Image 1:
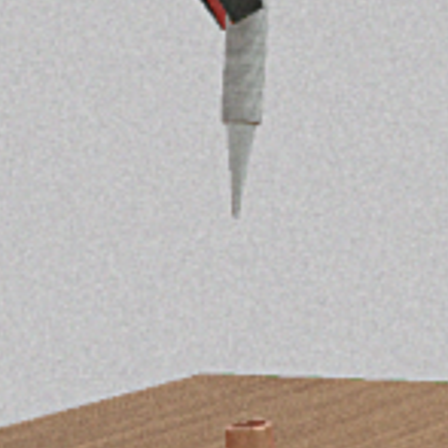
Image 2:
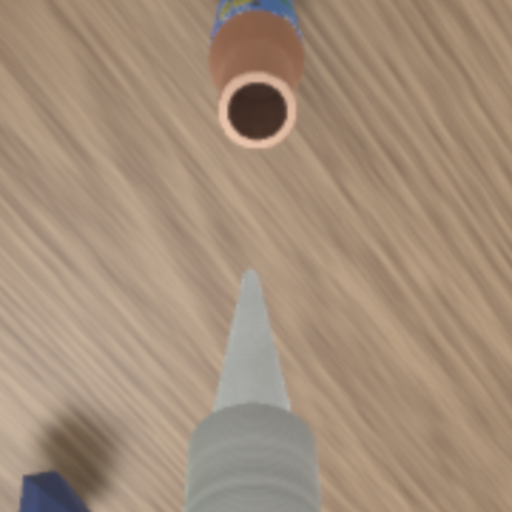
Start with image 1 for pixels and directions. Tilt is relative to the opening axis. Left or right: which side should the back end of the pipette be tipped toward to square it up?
Left

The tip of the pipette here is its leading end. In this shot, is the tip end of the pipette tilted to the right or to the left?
It's tilted to the left.

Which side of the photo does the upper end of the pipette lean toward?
The right.

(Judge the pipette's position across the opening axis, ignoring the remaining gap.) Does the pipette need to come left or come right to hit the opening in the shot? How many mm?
Left, 3.5 mm

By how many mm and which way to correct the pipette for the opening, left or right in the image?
3.5 mm left

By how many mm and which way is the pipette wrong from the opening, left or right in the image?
3.5 mm right

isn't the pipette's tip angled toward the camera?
yes

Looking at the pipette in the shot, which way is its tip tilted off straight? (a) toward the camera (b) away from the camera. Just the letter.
a
